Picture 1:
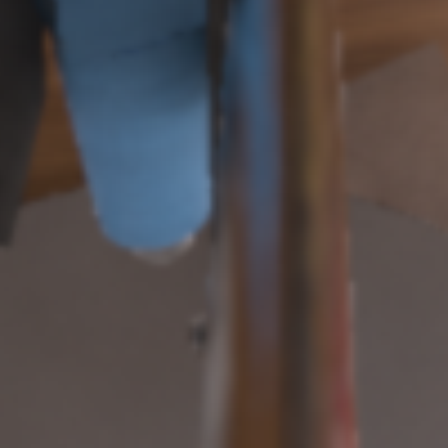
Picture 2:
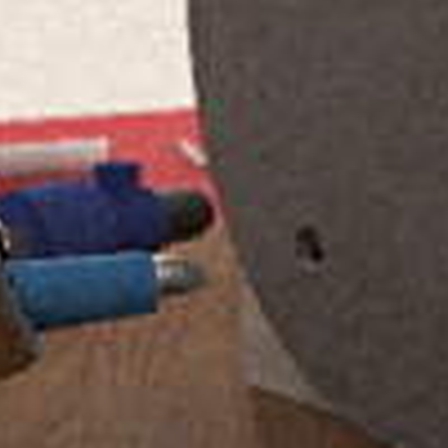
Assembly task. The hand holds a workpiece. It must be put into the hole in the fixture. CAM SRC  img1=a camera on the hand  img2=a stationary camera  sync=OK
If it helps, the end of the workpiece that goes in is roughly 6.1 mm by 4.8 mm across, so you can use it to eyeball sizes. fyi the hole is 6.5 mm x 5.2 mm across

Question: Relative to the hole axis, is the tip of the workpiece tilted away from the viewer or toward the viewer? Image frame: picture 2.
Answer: Toward

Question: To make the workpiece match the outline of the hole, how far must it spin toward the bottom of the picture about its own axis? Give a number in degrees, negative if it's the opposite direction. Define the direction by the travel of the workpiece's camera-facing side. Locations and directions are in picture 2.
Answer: +4
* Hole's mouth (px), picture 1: [223, 328]
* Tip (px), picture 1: [160, 250]
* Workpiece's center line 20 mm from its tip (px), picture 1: [142, 116]
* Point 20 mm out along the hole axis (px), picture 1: [160, 241]
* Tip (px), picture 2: [201, 276]
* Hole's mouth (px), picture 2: [308, 251]
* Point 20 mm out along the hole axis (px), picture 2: [173, 270]
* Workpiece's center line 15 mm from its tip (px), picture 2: [87, 290]
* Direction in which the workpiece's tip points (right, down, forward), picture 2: [0.98, -0.11, 0.14]
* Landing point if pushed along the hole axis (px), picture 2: [311, 260]
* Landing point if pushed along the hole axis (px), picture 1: [212, 321]
